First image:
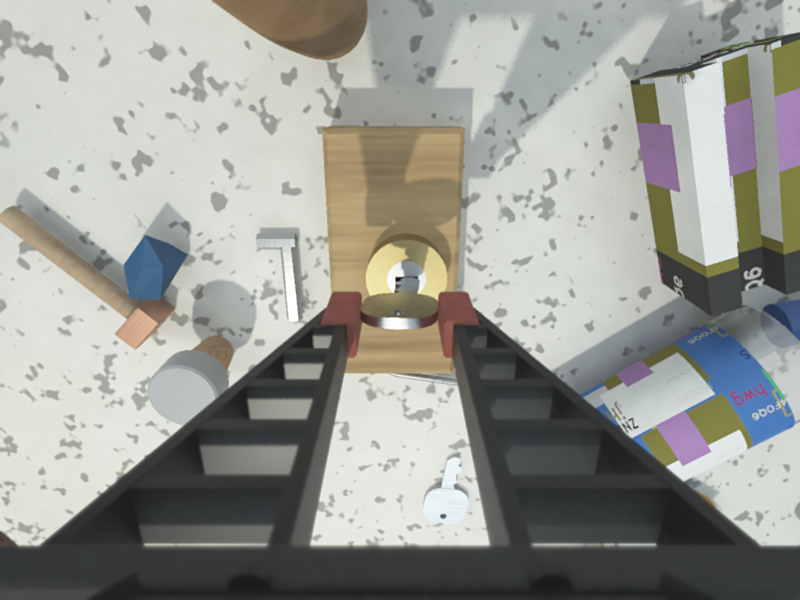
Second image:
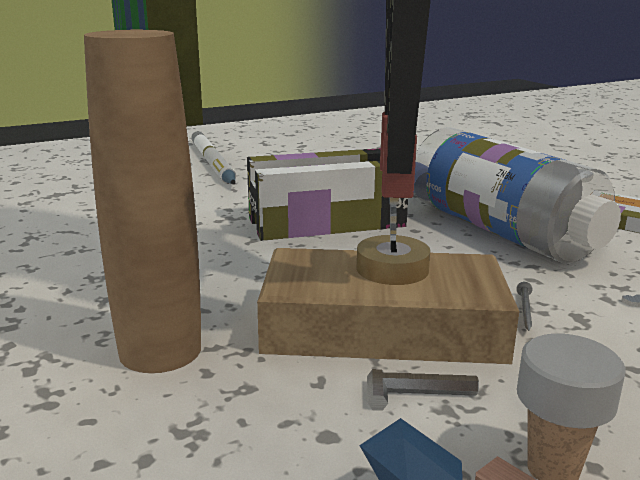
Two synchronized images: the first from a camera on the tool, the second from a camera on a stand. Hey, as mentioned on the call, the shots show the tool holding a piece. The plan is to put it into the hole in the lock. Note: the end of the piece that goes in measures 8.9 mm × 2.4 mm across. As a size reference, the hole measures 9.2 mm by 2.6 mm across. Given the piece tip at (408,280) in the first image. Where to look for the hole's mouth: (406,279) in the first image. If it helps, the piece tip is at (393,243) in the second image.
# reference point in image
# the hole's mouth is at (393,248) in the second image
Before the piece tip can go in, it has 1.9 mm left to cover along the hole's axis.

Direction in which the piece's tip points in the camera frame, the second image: [0.05, 0.88, 0.47]
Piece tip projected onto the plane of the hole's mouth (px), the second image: (392,247)
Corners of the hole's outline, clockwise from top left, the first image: (394,276), (418,276), (418,282), (394,282)
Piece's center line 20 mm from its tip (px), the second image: (393,201)
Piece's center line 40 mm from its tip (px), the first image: (397,316)
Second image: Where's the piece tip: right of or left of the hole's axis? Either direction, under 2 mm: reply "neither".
neither
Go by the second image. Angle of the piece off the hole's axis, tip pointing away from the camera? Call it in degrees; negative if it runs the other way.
6.1
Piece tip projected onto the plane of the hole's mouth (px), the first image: (408,278)
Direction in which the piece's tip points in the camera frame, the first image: [0.10, -0.32, 0.94]
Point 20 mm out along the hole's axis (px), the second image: (395,205)
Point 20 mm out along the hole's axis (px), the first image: (407,297)
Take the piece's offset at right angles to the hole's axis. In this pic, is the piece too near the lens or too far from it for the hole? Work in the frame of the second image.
Too far
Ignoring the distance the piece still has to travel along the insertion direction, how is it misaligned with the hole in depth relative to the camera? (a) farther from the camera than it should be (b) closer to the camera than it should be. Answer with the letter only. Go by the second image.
a
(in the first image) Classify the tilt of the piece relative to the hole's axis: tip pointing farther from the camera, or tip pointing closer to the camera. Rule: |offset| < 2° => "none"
Farther
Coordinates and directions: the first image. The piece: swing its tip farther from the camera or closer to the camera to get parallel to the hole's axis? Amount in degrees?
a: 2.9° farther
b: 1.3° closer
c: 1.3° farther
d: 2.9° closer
d
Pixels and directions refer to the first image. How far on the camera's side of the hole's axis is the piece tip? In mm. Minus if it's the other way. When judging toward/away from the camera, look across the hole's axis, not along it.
0.3
